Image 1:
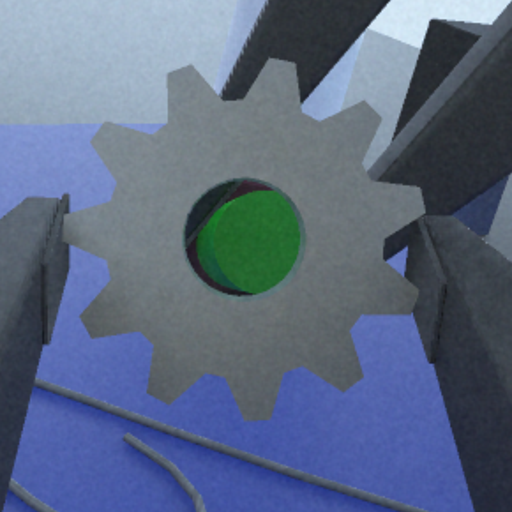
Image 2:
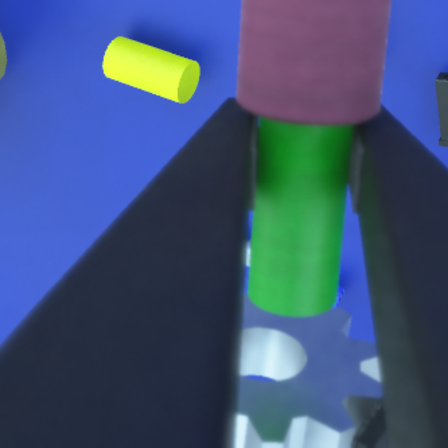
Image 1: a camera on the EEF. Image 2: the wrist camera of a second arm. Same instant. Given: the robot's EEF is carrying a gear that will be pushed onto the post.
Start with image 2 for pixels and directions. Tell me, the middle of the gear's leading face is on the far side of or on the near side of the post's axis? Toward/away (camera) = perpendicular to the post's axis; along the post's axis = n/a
Far side

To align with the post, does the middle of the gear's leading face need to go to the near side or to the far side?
Near side

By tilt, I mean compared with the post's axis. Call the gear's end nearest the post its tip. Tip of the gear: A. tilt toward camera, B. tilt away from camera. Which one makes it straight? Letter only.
B

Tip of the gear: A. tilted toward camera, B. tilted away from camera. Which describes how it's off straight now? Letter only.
A

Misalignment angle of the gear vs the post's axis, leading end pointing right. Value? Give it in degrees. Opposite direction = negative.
3

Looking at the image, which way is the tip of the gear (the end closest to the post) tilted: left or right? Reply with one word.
right
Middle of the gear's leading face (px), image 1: [242, 238]
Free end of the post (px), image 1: [266, 242]
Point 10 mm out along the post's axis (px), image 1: [278, 241]
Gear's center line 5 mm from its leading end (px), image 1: [243, 239]
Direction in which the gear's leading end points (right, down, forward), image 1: [0.02, -0.04, 1.00]
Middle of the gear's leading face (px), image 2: [263, 353]
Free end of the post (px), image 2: [292, 294]
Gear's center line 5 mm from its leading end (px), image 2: [259, 381]
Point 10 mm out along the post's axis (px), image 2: [286, 358]
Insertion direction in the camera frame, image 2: [0.07, -0.95, -0.29]
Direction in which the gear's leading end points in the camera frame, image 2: [0.12, -0.92, -0.37]
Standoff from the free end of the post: 11 mm
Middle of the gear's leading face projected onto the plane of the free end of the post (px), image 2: [268, 285]
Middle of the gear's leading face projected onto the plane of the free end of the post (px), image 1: [231, 240]
